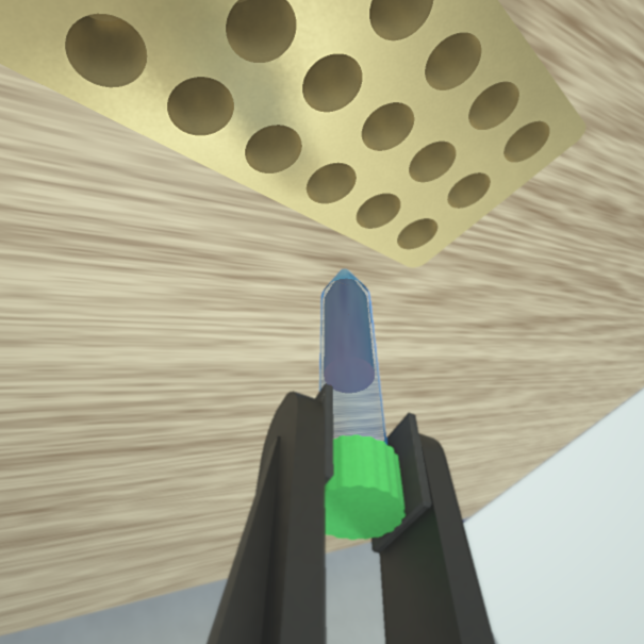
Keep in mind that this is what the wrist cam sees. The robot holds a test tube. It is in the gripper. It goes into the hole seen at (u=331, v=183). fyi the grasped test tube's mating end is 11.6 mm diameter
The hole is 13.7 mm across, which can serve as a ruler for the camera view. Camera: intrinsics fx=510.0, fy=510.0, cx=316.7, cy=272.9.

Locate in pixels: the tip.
[344, 273]
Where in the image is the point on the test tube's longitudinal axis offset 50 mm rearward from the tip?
[352, 442]
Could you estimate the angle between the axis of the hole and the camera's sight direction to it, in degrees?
44.9°
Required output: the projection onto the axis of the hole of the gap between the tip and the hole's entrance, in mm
22.1 mm
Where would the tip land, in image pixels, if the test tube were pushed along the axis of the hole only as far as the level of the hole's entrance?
[319, 213]
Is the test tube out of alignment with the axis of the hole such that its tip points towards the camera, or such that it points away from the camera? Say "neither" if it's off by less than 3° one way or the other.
Away
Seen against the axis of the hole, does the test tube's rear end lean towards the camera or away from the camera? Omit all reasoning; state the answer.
Towards
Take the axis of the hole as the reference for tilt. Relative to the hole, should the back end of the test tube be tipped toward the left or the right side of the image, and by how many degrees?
Toward the right side, 10.7 degrees
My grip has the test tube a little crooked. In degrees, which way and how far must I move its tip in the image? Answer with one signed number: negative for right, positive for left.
10.7°
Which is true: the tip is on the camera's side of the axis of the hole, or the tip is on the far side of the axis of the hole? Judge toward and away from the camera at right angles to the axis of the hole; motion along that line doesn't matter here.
Far side
